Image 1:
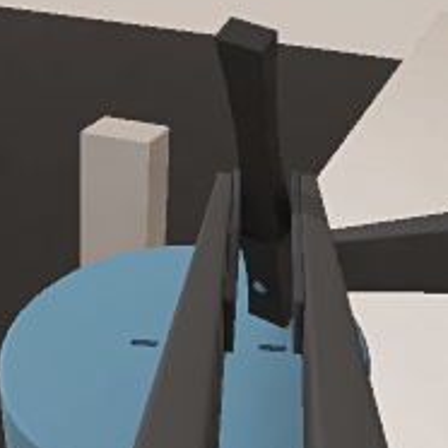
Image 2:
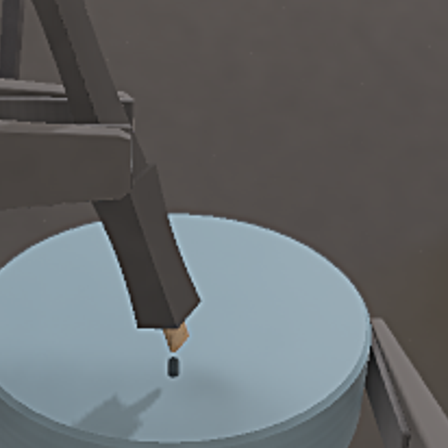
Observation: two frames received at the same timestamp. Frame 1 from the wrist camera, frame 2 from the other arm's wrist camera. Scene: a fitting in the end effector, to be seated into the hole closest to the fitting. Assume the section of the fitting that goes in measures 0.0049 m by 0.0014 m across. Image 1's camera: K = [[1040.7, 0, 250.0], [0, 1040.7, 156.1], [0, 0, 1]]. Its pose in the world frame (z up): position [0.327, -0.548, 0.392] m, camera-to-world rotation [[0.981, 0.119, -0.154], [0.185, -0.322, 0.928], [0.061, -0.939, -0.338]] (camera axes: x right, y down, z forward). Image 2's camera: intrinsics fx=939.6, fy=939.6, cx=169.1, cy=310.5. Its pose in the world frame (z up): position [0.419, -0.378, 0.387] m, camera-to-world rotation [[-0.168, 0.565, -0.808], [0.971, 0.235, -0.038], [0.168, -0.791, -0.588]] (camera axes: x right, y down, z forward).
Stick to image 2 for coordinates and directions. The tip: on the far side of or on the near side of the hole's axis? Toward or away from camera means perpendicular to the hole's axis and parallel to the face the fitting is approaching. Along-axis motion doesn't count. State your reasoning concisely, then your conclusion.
Image 2: tip at (179, 343), hole at (173, 367)
Image 1: tip at (277, 322), hole at (272, 348)
Let g be the gap along the axis, d the offset away from image 2's camera, and s the offset to the right in image 2
s ≈ 1.0 mm
In image 2 it looks 3.6 mm out along the axis: 0.78 g + 0.62 d = 3.6
In image 1 it looks 0.7 mm across the axis (right is positive): -1.0 d - 0.02 s = 0.7
Solving: g = 5.2 mm, d = -0.7 mm
=> near side
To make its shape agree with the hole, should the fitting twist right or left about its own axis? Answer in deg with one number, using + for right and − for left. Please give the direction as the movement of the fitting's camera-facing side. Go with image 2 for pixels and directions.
29
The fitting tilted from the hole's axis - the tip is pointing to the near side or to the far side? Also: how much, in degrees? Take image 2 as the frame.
6° to the near side
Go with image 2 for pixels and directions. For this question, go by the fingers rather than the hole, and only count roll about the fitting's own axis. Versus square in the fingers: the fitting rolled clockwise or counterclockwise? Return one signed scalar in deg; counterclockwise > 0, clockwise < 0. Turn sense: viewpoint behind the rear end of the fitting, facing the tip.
-28
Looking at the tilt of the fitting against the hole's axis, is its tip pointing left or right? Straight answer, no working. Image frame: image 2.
right
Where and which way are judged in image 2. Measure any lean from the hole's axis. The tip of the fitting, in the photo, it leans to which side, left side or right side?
right
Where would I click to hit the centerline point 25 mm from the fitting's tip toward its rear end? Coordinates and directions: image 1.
(268, 236)
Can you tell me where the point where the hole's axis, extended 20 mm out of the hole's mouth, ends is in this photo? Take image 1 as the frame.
(277, 258)
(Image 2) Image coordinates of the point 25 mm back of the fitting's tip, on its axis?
(127, 196)
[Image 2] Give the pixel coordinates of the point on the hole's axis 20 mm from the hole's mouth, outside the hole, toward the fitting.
(173, 257)
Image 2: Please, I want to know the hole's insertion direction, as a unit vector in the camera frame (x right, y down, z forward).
[0.00, 0.82, 0.57]
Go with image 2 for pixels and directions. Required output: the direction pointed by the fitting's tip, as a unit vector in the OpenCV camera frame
[0.30, 0.84, 0.46]
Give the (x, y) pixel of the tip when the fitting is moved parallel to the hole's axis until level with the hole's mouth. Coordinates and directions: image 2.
(179, 370)
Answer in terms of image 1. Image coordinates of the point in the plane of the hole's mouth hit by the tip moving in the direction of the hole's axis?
(276, 344)
